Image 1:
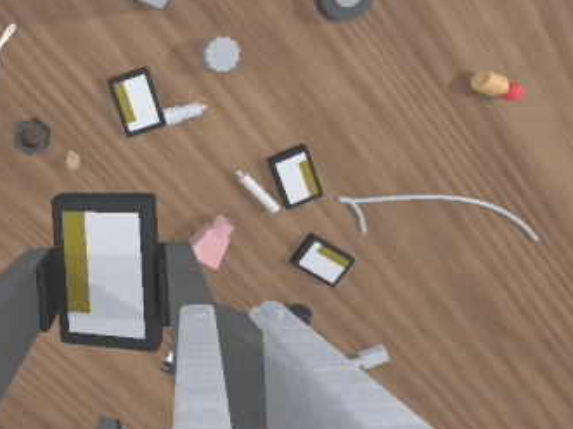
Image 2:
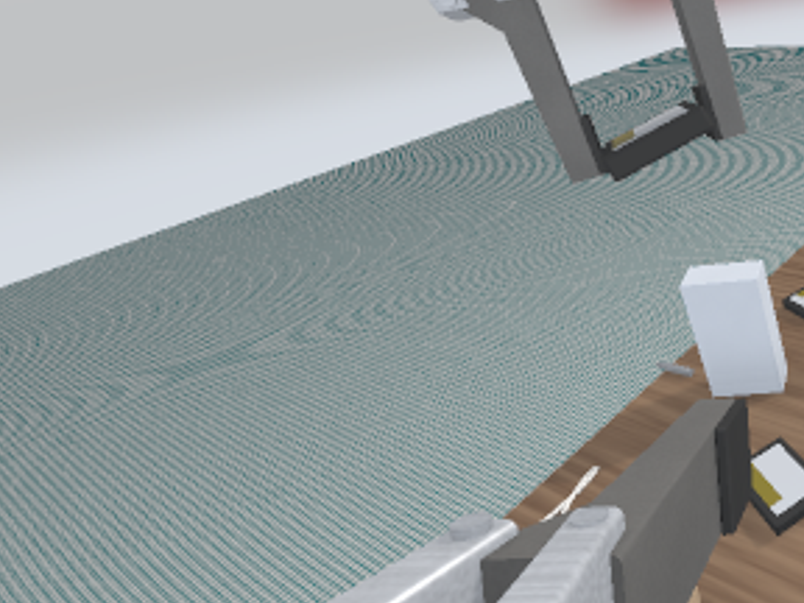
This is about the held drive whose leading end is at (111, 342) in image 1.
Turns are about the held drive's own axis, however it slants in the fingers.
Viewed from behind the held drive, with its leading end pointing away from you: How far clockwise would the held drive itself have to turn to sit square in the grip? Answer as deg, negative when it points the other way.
-13
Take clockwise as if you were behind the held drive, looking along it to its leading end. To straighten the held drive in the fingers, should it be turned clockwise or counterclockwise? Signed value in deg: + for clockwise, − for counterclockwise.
-13
